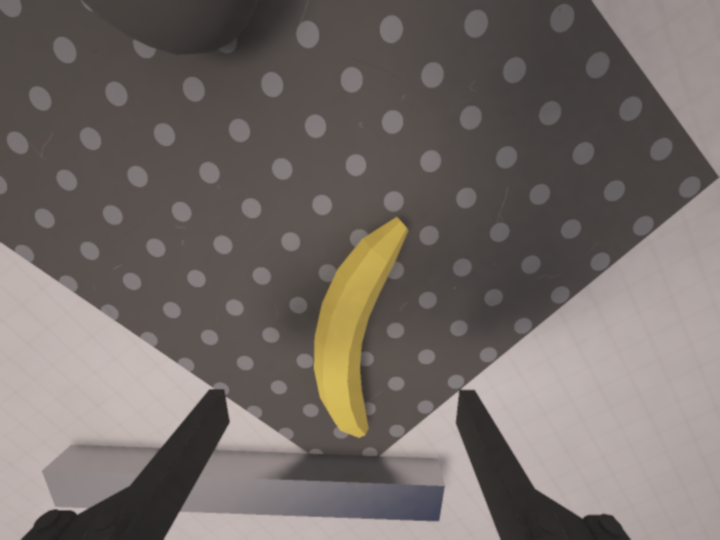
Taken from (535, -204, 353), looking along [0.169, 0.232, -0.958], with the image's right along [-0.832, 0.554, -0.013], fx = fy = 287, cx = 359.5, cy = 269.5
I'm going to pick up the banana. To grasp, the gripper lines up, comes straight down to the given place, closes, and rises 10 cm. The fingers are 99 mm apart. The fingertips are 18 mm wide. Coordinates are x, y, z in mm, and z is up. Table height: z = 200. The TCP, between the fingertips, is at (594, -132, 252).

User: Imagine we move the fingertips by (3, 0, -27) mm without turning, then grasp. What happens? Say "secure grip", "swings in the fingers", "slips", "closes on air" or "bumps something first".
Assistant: closes on air

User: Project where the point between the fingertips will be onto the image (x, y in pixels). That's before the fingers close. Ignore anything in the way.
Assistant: (340, 370)

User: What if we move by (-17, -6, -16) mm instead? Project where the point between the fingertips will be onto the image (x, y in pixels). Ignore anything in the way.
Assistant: (366, 356)

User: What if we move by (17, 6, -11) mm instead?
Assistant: (322, 413)

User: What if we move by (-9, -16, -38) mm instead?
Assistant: (344, 326)

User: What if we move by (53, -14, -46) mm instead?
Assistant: (261, 374)

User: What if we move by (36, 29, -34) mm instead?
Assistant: (323, 425)

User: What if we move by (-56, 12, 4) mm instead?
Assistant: (474, 370)
